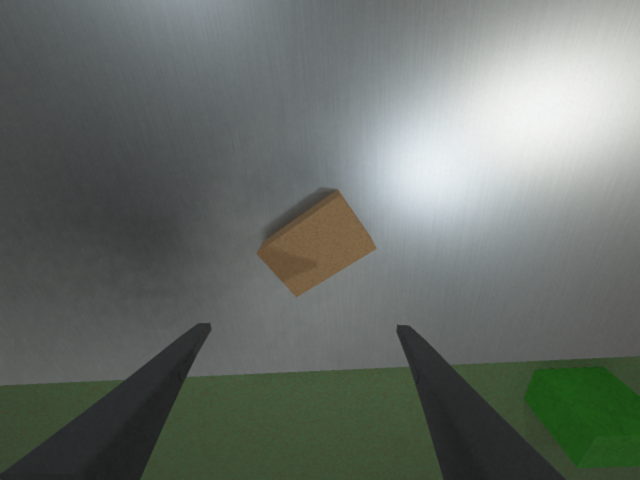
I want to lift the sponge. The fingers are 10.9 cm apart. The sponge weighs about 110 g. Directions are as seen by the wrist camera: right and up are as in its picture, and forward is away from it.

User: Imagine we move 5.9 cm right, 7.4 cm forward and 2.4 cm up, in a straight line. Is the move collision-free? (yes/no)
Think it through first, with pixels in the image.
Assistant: Path of the gripper's tip: (303, 326) to (375, 269)
Height above the table: 10.9 cm to 3.0 cm
Nothing is in the way.
Answer: yes

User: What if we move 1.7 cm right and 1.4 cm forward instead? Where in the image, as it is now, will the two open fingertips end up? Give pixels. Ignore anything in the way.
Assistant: (247, 317) and (415, 319)
